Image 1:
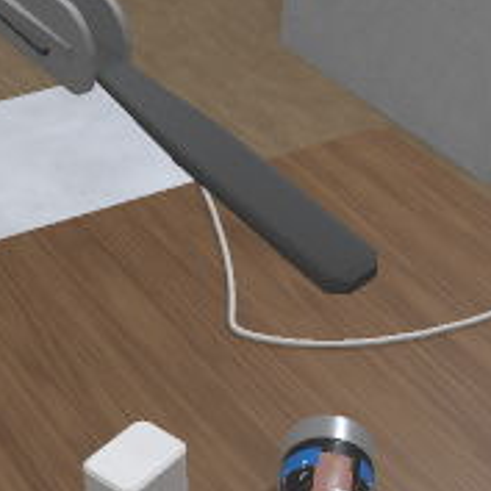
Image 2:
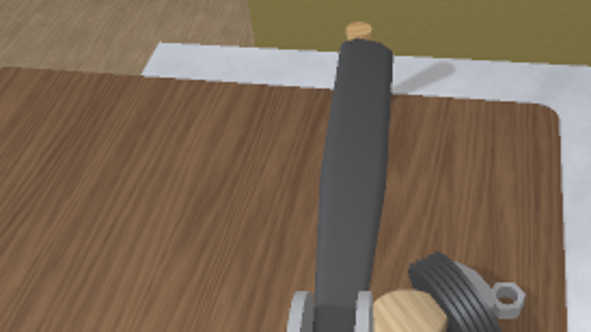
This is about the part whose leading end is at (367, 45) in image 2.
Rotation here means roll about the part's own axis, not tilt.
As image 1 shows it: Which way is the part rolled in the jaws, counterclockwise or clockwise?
Counterclockwise

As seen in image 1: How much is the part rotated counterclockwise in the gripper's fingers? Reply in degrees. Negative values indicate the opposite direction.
12.3
